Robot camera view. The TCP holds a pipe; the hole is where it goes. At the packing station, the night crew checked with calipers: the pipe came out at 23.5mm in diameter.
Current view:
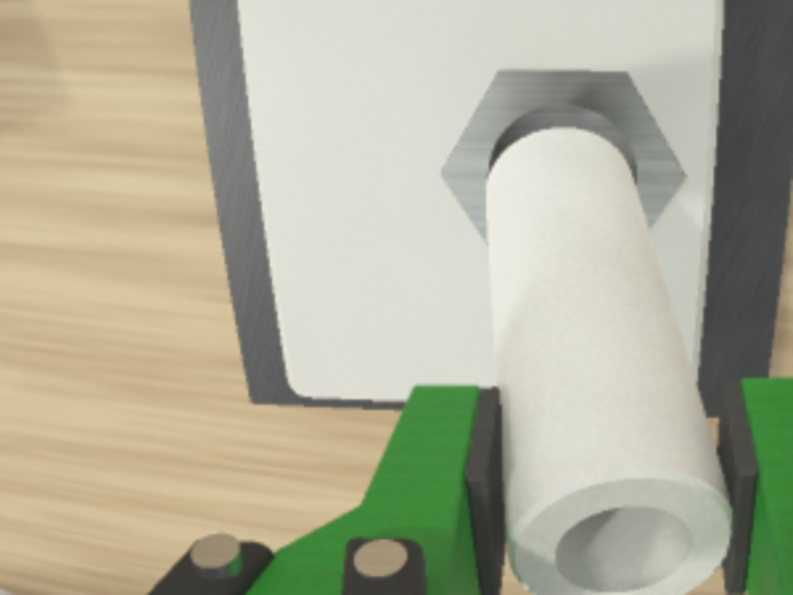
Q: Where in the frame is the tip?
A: (560, 194)

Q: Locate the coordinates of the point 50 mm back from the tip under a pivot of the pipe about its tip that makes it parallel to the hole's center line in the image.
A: (546, 367)

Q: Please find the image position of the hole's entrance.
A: (562, 175)

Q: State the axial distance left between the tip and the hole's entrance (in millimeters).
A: 12 mm

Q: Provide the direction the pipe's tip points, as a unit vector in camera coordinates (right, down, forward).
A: [-0.06, -0.57, 0.82]

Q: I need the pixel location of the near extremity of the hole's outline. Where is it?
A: (567, 105)

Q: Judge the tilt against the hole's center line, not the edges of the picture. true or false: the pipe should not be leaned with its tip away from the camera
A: false

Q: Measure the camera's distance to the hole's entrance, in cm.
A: 16.7 cm

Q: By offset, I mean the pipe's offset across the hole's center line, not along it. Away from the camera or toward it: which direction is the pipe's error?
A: Toward the camera.

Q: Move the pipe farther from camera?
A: Yes

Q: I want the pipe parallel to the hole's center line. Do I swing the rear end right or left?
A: left

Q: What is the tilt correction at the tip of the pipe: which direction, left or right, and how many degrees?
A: Right, 8°

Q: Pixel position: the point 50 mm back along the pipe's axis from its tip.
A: (599, 410)
